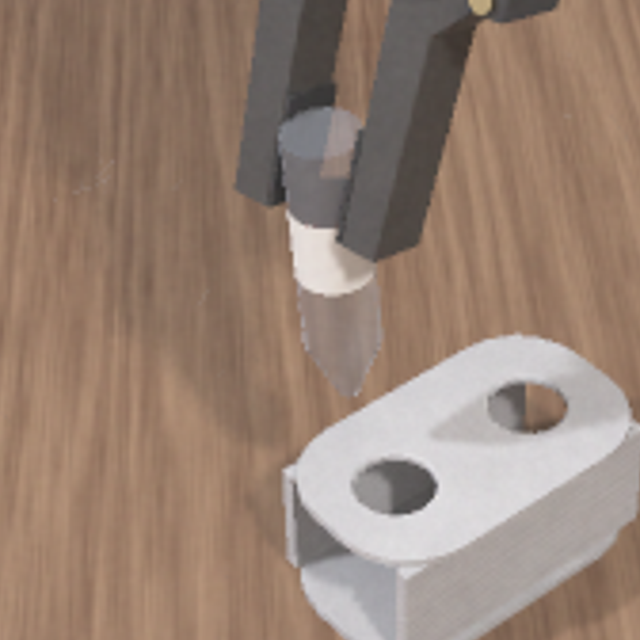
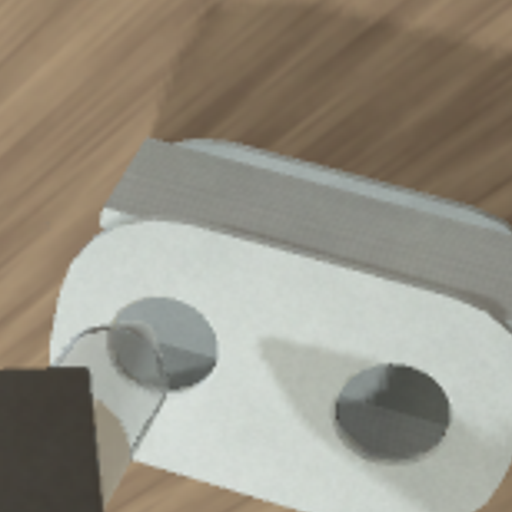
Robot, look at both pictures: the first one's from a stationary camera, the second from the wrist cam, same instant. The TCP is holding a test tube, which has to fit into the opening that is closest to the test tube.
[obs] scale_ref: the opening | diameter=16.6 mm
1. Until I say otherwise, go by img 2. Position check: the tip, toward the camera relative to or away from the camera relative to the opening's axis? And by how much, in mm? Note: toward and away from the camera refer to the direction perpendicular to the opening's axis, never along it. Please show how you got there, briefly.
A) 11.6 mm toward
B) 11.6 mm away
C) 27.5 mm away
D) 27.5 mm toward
Img 2: tip at (140,333), opening at (163,348)
Img 1: tip at (348,390), opening at (395,483)
Let g be the gap along the axis, d the offset away from img 2's camera, and s the offset to the right in img 2
s ≈ -3.9 mm
In img 2 it looks -0.6 mm out along the axis: 0.53 g + 0.85 d + 0.01 s = -0.6
In img 1 it looks 18.1 mm out along the axis: 0.7 g - 0.62 d + 0.35 s = 18.1
Solving: g = 17.5 mm, d = -11.6 mm
Answer: A
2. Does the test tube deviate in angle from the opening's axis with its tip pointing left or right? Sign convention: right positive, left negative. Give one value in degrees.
3
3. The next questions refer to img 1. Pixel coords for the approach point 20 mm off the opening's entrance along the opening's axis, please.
(395,410)
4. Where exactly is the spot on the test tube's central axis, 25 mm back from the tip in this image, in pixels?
(338,294)
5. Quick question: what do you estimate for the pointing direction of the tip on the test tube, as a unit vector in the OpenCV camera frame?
[0.06, 0.74, 0.67]
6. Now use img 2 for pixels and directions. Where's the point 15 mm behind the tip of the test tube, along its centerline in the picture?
(109,382)
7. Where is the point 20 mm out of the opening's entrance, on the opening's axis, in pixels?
(130,417)
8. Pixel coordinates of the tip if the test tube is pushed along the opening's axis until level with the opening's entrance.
(169,275)
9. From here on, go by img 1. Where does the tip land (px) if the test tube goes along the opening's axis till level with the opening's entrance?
(350,454)
